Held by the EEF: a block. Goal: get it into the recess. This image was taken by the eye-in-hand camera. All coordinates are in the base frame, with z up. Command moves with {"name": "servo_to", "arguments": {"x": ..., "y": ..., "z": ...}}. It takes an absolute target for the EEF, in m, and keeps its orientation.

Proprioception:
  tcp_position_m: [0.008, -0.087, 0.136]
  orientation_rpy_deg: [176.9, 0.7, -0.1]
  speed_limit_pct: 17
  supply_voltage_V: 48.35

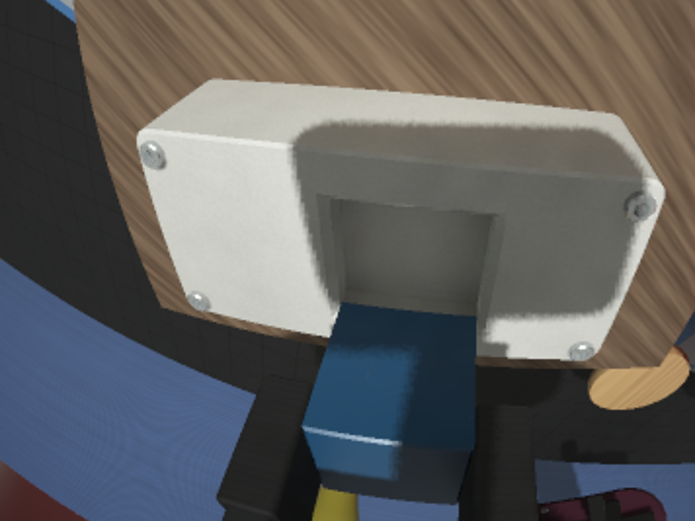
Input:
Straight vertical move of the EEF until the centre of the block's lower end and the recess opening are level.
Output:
{"name": "servo_to", "arguments": {"x": 0.008, "y": -0.087, "z": 0.124}}
